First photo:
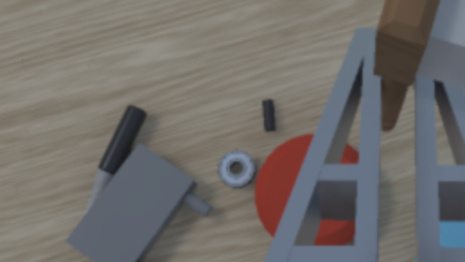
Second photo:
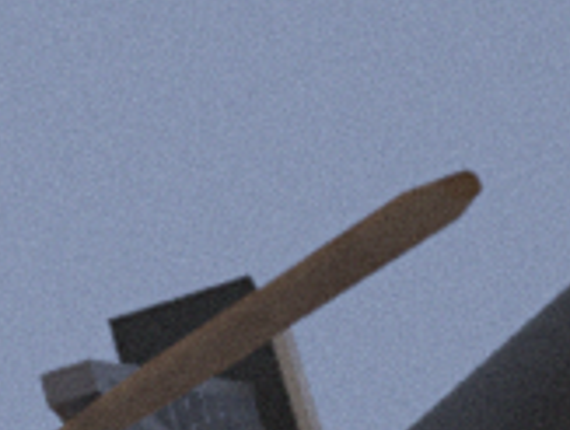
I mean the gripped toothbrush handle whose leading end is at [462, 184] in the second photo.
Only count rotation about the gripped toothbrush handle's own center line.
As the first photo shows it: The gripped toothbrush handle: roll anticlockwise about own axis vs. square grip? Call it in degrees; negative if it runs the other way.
-16

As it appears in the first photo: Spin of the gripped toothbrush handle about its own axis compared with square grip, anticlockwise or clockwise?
Clockwise

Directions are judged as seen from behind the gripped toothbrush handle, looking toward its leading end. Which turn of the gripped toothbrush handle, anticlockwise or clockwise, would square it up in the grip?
Anticlockwise

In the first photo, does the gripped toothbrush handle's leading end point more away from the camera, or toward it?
Away
